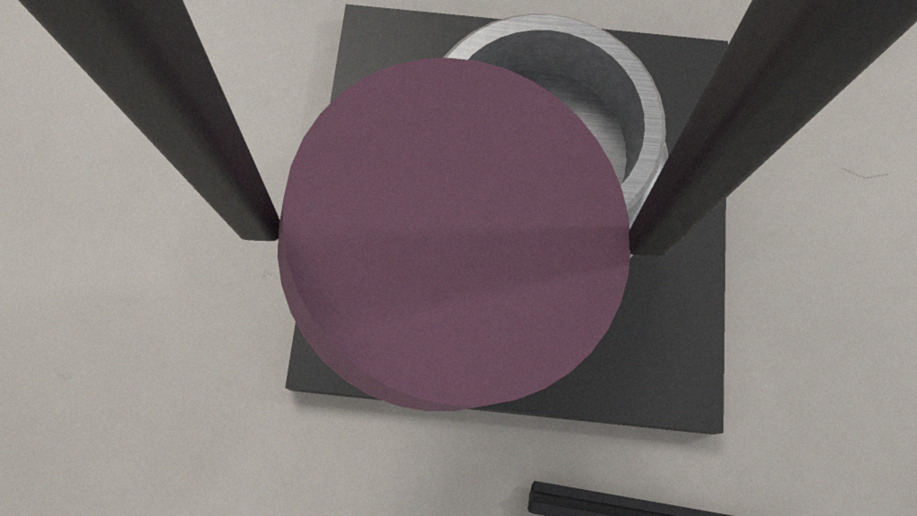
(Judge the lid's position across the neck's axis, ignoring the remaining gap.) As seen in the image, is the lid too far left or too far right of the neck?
Too far left
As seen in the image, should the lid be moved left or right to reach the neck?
Right
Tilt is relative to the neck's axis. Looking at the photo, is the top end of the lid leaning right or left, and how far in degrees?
Right, 14°
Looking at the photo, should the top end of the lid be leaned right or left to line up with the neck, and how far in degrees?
Left, 14°
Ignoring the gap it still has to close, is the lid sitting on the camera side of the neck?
Yes
